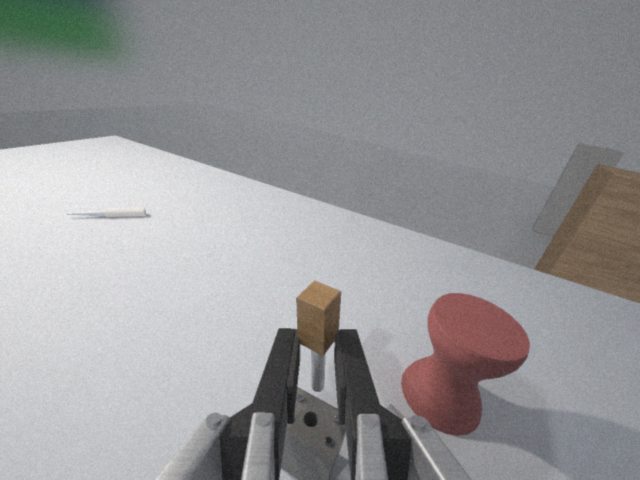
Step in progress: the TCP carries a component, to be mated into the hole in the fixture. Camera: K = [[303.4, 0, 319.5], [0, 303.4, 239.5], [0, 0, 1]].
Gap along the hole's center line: 4.1 mm
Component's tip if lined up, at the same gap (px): [311, 414]

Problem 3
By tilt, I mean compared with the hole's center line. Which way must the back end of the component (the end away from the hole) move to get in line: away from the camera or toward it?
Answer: Away from the camera

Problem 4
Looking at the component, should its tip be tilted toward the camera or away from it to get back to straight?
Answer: toward
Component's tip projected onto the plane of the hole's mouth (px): [316, 390]
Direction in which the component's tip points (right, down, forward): [-0.01, 0.86, 0.51]

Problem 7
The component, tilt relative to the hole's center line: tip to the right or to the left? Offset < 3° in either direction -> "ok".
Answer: Right

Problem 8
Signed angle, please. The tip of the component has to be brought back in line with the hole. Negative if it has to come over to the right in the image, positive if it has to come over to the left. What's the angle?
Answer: 7°
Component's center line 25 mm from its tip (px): [318, 355]
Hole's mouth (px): [310, 419]
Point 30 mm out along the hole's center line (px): [318, 383]
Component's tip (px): [317, 385]
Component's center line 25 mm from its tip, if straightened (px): [324, 355]
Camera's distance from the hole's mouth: 18.2 cm

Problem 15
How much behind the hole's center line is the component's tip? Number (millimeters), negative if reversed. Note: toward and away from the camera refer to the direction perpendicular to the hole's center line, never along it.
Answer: +16.6

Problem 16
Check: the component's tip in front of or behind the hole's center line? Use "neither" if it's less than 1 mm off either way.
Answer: Behind
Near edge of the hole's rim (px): [309, 426]
